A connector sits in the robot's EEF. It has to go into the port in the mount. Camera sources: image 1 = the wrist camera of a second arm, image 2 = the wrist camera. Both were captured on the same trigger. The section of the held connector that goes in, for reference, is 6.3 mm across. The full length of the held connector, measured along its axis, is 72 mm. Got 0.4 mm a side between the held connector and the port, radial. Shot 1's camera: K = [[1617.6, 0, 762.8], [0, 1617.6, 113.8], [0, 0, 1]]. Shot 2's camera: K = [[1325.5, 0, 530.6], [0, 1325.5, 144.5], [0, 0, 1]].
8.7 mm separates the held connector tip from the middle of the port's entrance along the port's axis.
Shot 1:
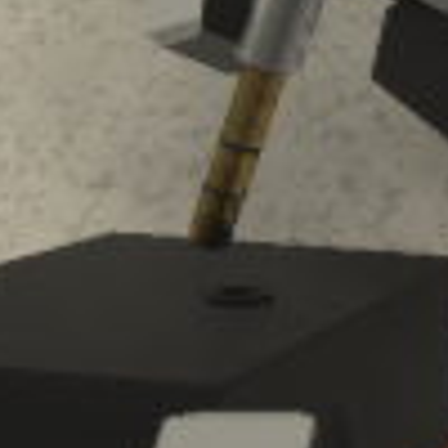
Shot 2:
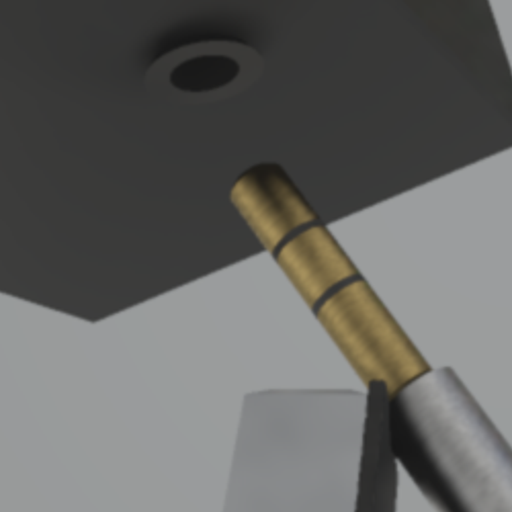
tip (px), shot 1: [206, 243]
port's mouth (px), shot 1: [238, 291]
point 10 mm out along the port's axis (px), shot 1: [240, 227]
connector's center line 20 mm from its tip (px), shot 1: [246, 123]
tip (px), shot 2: [252, 177]
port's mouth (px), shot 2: [204, 73]
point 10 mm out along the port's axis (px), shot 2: [222, 157]
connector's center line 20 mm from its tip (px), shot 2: [357, 320]
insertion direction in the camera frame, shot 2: [-0.28, -0.87, 0.41]
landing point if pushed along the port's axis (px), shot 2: [236, 107]
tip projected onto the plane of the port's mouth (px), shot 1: [205, 301]
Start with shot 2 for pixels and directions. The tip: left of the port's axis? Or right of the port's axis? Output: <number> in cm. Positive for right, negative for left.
0.3
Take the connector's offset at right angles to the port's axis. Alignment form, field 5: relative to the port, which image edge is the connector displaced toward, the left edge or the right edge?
Right edge
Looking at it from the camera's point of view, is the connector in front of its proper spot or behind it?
behind
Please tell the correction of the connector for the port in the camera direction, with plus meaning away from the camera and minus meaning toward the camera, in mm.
-8 mm
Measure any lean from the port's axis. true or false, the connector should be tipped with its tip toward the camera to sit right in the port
true
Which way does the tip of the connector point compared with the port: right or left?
Left
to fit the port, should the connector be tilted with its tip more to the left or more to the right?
right
